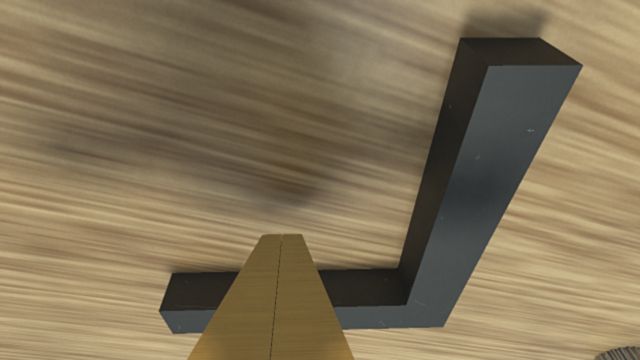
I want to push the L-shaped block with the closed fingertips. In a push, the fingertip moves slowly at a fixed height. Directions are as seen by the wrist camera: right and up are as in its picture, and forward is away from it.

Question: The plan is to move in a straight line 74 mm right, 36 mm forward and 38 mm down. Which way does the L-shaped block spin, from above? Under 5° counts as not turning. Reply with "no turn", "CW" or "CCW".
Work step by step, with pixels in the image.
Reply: The push goes from [282, 237] to [463, 310].
In the image, it goes mostly right.
The center of mass is at [365, 263]. Projected to the push's height, it's at [366, 268].
The push's line passes through the center of mass.
Pushing right, through the center of mass, slides it with almost no turn.
Answer: no turn

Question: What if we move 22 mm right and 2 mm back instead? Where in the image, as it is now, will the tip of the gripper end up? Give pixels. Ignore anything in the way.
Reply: [349, 238]

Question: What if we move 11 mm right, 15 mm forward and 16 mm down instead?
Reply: [316, 273]
